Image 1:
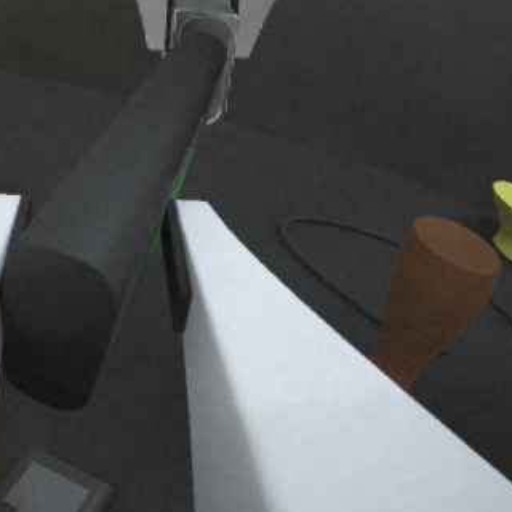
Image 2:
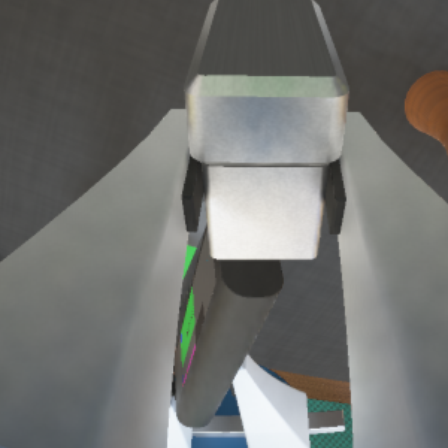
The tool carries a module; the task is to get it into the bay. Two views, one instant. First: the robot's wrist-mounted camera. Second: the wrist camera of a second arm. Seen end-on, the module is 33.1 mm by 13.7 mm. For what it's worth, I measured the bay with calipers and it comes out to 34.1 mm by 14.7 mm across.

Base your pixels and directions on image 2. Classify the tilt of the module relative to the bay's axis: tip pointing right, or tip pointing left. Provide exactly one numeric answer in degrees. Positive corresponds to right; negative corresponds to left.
14

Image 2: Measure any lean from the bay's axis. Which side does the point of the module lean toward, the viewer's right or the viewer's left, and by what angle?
The viewer's right, 14°

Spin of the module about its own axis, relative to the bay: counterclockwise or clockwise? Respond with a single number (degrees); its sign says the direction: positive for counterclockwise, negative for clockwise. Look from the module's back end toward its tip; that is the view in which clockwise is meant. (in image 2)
-8

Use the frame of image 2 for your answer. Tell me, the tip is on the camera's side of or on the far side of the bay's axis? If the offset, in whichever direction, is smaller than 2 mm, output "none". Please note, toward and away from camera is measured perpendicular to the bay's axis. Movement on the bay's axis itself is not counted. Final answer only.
none

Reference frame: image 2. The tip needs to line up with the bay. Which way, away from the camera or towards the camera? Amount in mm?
0 mm

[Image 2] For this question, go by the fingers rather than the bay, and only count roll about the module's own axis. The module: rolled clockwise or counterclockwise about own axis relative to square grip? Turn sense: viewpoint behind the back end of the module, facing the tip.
Clockwise
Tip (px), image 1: (192, 87)
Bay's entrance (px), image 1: (201, 72)
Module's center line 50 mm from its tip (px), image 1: (143, 174)
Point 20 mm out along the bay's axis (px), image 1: (207, 95)
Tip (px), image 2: (246, 236)
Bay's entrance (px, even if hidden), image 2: (263, 189)
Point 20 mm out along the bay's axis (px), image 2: (262, 253)
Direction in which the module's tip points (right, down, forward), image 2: [0.26, -0.77, -0.59]
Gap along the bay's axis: 14 mm
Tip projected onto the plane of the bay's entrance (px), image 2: (245, 188)
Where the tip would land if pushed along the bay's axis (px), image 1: (189, 71)
